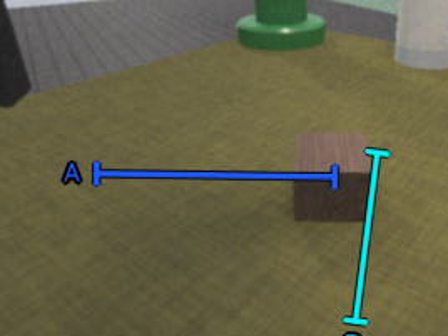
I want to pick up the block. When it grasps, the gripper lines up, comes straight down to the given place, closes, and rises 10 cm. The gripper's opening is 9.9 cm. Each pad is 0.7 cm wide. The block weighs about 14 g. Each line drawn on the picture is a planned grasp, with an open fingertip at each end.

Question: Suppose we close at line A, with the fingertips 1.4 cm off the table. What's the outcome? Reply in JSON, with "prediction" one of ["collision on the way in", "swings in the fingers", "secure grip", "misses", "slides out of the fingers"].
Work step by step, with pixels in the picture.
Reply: Open fingertips: [96, 173] and [334, 176]
Way in: a finger hits the block at [338, 153].
Answer: {"prediction": "collision on the way in"}
